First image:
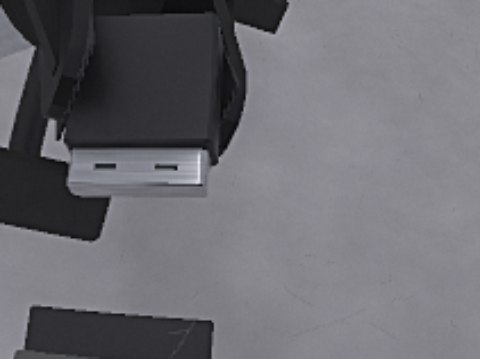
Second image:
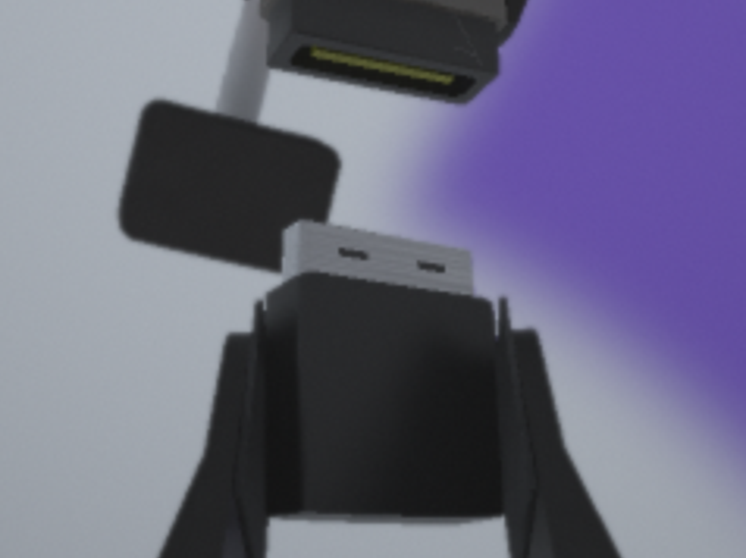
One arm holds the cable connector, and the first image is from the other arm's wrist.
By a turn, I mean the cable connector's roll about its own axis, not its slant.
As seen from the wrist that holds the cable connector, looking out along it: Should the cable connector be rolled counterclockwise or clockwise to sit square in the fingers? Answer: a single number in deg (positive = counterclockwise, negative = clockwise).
30
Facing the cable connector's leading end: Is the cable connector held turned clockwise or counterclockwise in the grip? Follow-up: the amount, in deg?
Counterclockwise, 30 degrees
